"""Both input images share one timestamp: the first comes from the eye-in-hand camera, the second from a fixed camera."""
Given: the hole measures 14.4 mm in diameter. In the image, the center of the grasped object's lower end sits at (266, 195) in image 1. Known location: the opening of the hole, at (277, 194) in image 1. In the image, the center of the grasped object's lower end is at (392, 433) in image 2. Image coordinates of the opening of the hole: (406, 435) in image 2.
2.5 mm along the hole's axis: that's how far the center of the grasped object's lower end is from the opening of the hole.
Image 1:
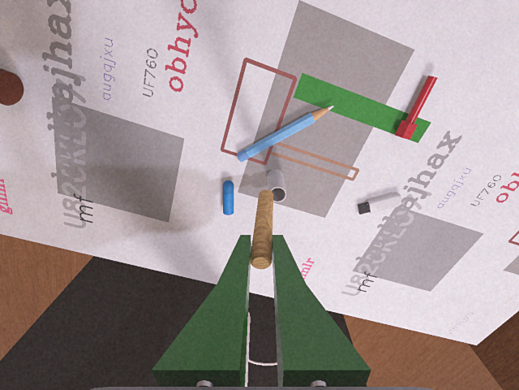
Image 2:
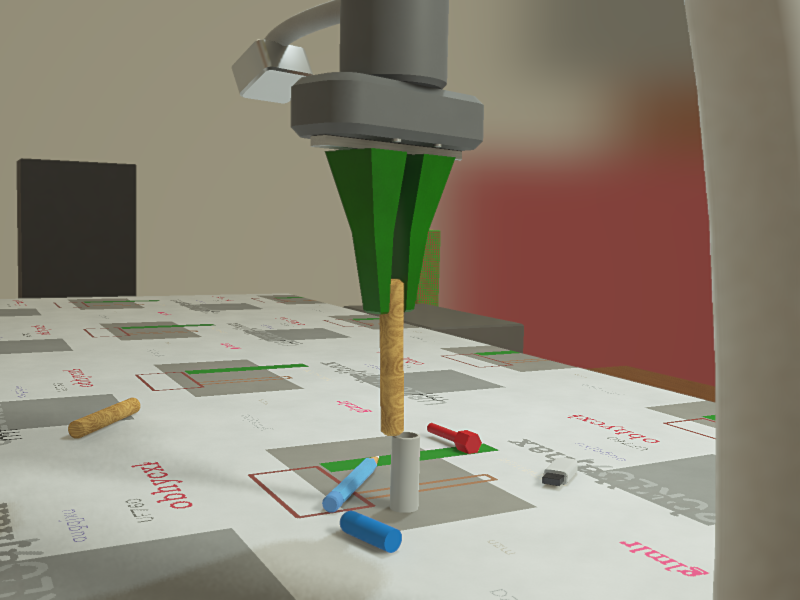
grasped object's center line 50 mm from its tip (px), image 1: (263, 225)
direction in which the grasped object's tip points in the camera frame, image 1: [0.05, -0.47, 0.88]
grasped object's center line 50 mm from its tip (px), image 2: (391, 350)
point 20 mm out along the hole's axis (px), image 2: (406, 402)
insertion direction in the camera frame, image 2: [-0.03, 1.00, 0.09]
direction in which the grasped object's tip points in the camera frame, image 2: [0.01, 0.99, 0.13]
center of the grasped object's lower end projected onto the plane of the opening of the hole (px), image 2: (392, 437)
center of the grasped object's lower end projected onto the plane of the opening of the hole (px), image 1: (266, 194)

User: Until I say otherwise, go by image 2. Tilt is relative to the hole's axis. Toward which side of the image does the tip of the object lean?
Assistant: Right

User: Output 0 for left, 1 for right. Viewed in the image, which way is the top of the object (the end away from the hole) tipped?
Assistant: 0

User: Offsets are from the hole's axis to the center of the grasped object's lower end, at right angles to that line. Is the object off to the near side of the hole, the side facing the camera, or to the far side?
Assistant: near

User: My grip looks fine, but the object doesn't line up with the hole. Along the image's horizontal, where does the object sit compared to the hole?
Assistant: To the left of it.

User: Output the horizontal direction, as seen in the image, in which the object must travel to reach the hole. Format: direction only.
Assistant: right

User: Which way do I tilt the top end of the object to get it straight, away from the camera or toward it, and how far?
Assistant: Away from the camera, 2 degrees

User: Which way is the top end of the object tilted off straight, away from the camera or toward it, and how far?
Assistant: Toward the camera, 2 degrees
